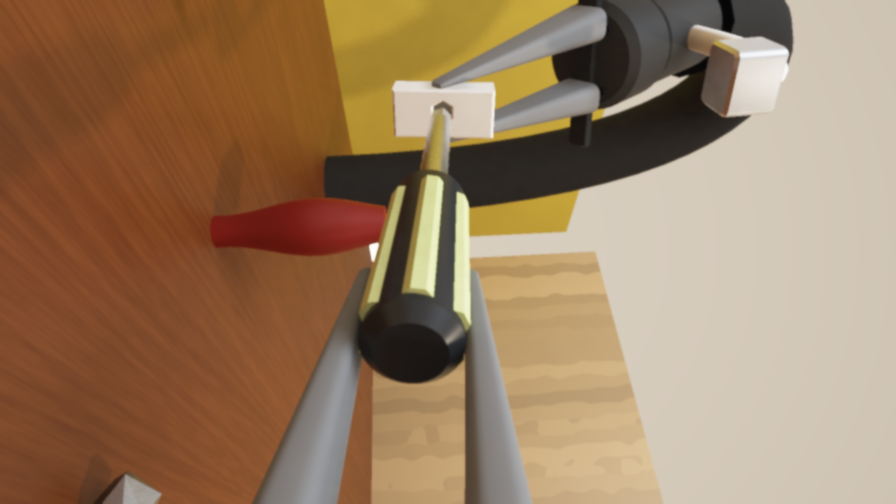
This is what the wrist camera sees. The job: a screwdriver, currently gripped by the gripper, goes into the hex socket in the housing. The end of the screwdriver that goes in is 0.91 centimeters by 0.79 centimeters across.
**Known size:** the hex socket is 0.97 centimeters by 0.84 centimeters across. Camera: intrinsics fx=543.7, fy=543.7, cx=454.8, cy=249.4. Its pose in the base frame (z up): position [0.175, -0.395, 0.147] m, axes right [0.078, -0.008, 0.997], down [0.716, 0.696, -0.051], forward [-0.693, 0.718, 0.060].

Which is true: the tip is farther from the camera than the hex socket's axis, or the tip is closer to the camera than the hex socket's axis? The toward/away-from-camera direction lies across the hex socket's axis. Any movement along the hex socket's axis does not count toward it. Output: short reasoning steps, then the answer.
Tip at [440, 117], hex socket at [442, 112]
Gap along the axis ≈ 16.4 mm
Pushed straight in, it lands at [442, 107]
Its miss has a component of 4.9 px closer to the camera
Scale that way ≈ 2.21 px/mm
Offset = 4.9 / 2.21 = 2.2 mm
So: Closer
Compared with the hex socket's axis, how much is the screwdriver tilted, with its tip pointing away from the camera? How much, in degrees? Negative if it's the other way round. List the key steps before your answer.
Tip at [440, 117]
50 mm back along its center line: [435, 159]
If it were straight, that would be at [435, 159]
The difference has a component of 0.0 px farther from the camera
At about 2.76 px/mm, that's 0.0 / 2.76 = 0.0 mm
Its back end leans asin(0.0 / 50) = 0° that way
So: 0
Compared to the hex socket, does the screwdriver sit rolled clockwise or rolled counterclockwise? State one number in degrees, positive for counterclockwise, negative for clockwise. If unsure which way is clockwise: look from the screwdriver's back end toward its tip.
-14
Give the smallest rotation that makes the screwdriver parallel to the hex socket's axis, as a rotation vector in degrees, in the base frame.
[0, 0, 0]
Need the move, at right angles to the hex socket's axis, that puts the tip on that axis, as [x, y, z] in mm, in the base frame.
[0.6, 2.2, 0.0]
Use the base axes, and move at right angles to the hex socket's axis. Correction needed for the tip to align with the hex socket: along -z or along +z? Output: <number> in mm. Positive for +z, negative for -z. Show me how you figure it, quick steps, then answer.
Move right ≈ 0.4 mm, along [0.13, 0.12, 0.98]
Move farther from the camera ≈ 2.2 mm, along [0.26, 0.95, -0.15]
z: 0.4 × 0.98 + 2.2 × -0.15 = 0.1 mm
So: 0.1
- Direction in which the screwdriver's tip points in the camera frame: [0.01, -0.50, 0.87]
